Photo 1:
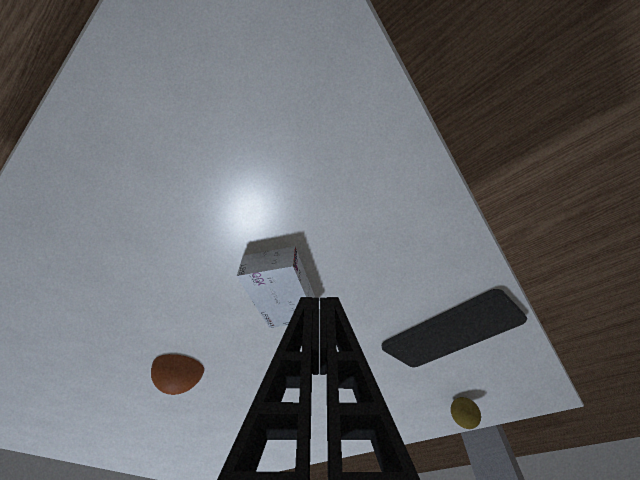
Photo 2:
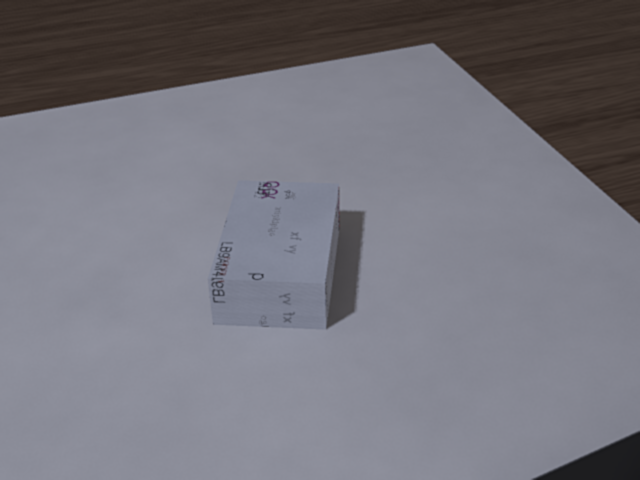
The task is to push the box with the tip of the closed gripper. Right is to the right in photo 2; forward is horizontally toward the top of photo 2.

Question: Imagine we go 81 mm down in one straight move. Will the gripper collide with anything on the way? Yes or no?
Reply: No
